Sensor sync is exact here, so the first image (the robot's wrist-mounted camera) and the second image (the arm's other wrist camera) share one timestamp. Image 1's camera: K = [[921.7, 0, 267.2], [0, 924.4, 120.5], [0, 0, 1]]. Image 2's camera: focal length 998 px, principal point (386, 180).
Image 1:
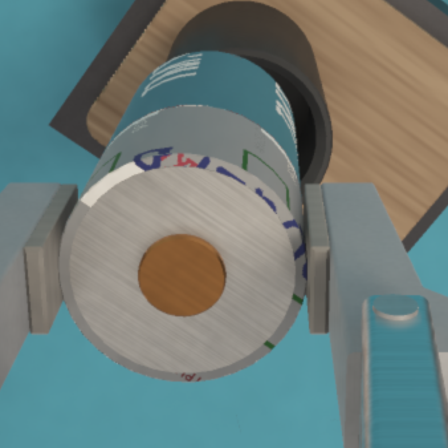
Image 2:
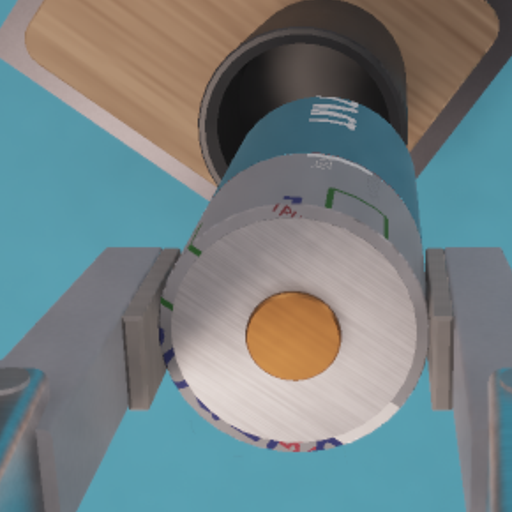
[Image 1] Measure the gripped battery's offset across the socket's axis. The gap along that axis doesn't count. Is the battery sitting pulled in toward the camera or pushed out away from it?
Pulled in toward the camera, 6.0 mm.
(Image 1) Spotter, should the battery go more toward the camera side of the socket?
No
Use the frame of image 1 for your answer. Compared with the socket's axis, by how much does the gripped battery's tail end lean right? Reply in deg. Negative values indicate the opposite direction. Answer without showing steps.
-1
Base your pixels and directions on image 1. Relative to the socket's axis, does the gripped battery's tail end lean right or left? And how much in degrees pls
1 degree left
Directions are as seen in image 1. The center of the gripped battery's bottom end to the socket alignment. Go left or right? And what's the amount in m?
0.0057 m right
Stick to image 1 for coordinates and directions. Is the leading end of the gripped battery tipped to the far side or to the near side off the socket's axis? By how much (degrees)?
1 degree to the far side
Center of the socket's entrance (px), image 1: (237, 141)
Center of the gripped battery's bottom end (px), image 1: (210, 133)
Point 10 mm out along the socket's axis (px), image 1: (236, 157)
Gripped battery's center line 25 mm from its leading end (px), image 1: (201, 178)
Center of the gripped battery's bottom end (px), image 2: (324, 186)
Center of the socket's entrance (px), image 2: (302, 132)
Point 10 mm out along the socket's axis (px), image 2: (297, 144)
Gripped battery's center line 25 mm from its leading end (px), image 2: (314, 233)
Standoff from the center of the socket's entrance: 0.0144 m
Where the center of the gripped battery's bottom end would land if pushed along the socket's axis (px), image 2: (329, 165)
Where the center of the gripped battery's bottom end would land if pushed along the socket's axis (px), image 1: (213, 111)
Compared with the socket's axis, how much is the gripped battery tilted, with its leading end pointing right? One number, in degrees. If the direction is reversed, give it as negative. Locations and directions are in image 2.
-1
